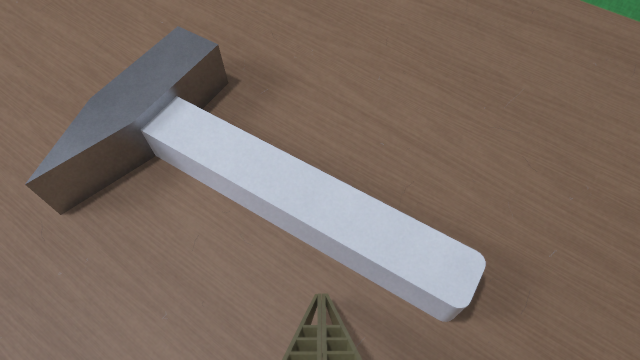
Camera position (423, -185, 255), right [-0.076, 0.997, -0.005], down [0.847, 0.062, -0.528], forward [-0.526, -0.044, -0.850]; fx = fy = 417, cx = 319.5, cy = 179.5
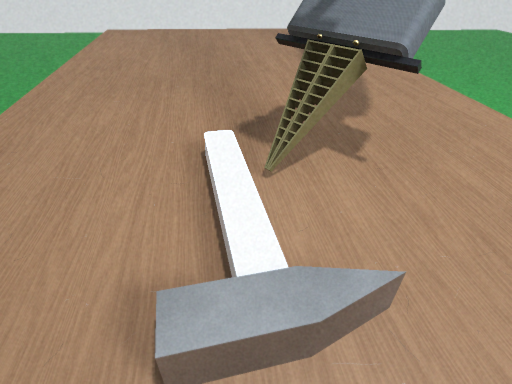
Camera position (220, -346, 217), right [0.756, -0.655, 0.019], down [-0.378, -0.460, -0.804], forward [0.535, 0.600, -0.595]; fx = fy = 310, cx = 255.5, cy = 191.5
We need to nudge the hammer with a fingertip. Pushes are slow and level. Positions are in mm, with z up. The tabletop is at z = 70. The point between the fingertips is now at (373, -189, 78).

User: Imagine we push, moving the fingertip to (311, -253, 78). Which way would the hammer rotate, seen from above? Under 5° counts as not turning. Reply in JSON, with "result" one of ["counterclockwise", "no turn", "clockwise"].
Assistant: {"result": "counterclockwise"}

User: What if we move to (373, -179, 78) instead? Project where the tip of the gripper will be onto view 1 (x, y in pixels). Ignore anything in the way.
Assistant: (344, 299)

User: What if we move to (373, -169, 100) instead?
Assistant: (373, 285)
